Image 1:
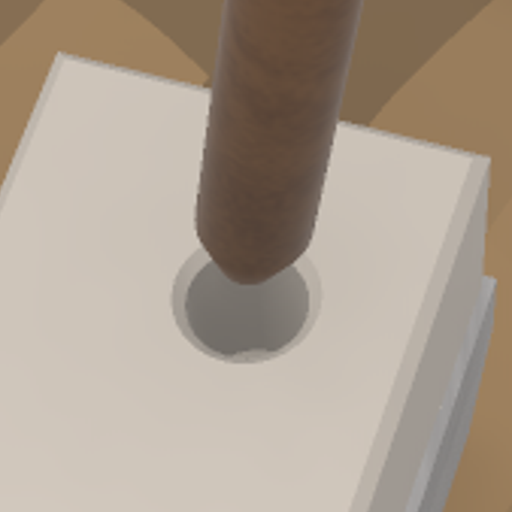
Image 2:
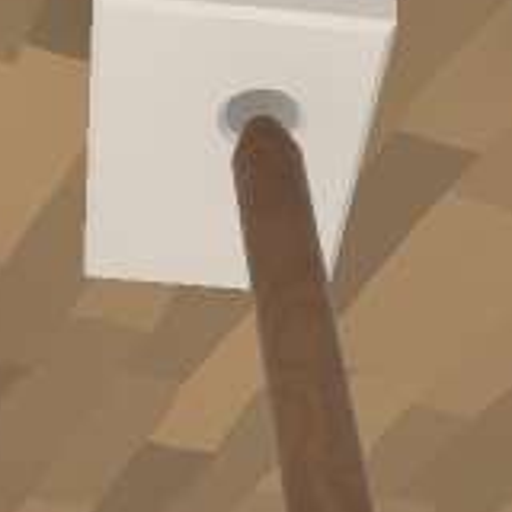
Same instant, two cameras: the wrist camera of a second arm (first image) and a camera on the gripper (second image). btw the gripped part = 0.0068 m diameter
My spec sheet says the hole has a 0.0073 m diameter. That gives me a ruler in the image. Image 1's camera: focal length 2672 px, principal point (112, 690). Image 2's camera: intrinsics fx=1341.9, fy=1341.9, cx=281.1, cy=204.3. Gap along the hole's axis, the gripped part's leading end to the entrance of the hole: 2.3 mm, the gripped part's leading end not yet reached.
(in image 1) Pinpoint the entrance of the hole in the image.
(246, 296)
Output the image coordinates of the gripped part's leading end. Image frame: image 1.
(248, 257)
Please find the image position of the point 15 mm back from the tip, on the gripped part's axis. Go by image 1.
(273, 114)
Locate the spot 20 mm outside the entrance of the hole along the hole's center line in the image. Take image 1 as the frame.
(228, 102)
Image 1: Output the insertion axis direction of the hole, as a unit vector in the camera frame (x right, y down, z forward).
[0.09, 0.37, 0.93]
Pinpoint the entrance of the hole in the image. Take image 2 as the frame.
(262, 121)
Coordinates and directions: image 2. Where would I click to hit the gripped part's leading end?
(261, 129)
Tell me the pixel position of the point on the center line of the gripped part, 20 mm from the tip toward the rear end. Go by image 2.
(290, 293)
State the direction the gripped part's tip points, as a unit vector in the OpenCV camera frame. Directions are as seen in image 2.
[-0.14, -0.74, 0.66]
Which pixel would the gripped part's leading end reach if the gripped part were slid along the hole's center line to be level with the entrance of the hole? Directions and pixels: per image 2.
(261, 111)
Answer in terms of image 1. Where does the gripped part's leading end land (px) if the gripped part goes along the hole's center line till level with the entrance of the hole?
(250, 277)
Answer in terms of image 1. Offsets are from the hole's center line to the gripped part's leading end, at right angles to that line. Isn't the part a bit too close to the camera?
No
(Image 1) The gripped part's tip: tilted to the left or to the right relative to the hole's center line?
Left
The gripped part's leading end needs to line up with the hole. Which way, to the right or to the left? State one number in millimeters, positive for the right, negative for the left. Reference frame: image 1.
-0.3
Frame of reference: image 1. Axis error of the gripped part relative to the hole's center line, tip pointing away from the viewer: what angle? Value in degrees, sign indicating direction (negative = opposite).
1.7
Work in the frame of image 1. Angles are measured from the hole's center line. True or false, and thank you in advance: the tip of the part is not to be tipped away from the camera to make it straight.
True
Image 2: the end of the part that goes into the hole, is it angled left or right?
left
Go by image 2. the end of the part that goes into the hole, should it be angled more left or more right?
right
